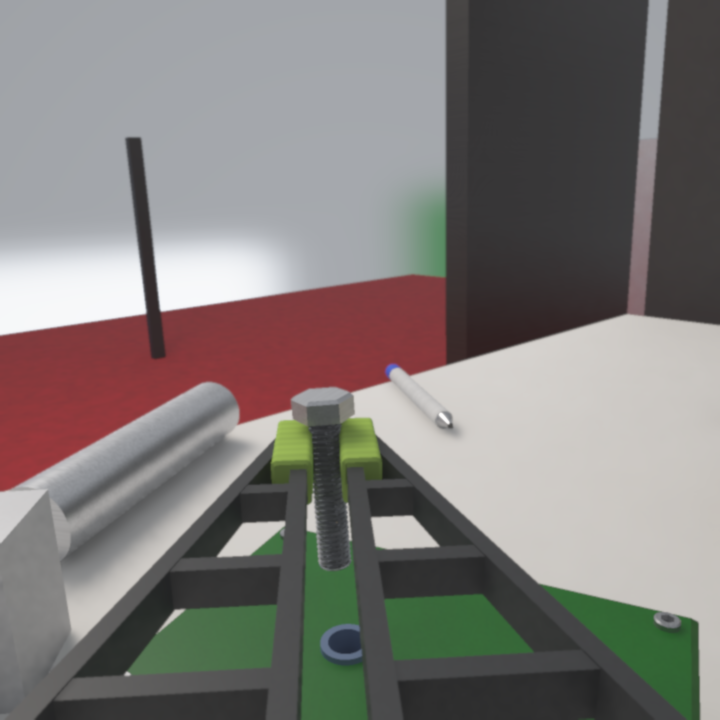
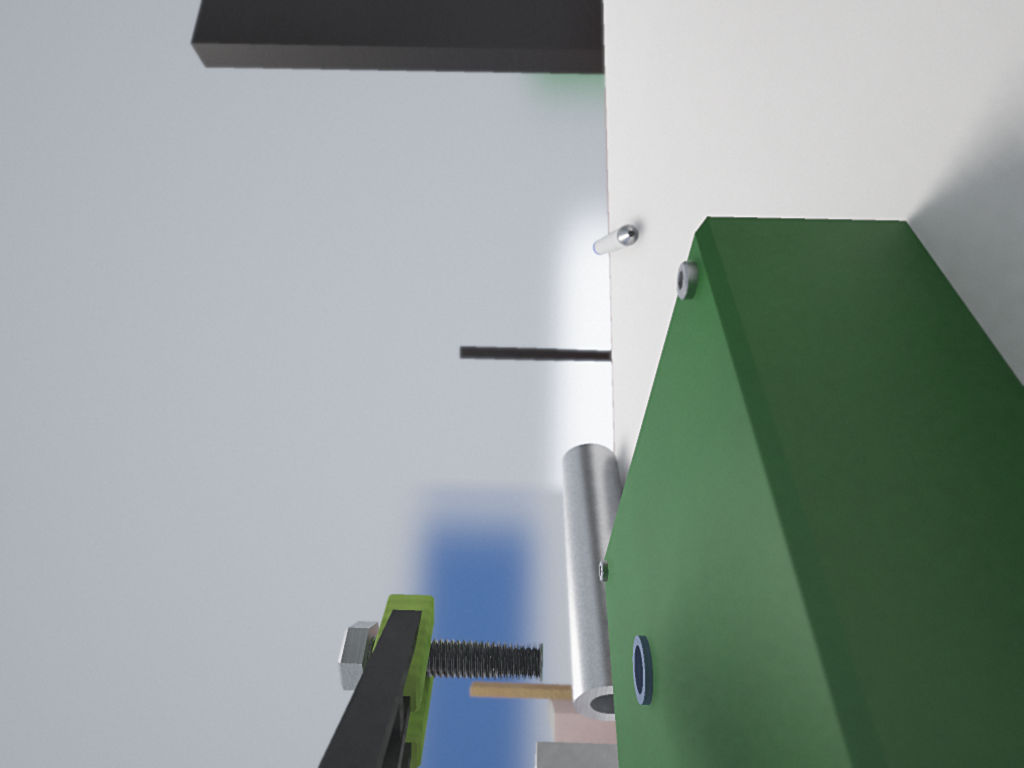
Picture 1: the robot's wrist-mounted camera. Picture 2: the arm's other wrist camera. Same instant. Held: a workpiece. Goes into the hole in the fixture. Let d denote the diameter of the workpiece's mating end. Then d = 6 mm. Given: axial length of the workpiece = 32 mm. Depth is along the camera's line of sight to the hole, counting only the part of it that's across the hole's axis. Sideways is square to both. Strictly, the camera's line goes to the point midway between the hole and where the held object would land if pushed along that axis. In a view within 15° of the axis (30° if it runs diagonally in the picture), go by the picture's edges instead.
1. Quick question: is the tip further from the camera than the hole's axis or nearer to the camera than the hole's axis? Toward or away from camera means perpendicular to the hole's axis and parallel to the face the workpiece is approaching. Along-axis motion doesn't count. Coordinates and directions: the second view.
further
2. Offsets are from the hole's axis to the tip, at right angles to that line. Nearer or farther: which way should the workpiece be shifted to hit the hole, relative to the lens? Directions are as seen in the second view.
Nearer
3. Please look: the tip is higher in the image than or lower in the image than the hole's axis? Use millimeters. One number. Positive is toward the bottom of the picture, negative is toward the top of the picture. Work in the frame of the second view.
-1
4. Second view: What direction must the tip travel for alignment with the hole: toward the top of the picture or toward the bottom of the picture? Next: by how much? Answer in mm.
down, 1 mm
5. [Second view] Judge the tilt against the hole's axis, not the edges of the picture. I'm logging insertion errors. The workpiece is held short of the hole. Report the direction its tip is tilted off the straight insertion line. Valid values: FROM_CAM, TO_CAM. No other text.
TO_CAM
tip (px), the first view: (335,563)
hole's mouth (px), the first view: (346,641)
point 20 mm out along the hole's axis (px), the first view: (342,543)
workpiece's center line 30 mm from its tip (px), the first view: (322,405)
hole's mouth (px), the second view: (638,669)
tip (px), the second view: (542,662)
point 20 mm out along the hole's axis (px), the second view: (510,665)
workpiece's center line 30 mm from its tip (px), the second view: (359,654)
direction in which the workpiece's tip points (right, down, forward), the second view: [1.00, 0.01, -0.06]
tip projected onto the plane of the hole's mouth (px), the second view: (635,665)
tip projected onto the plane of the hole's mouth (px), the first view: (338,633)
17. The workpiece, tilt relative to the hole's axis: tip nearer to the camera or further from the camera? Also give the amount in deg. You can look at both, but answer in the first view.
nearer, 2 degrees
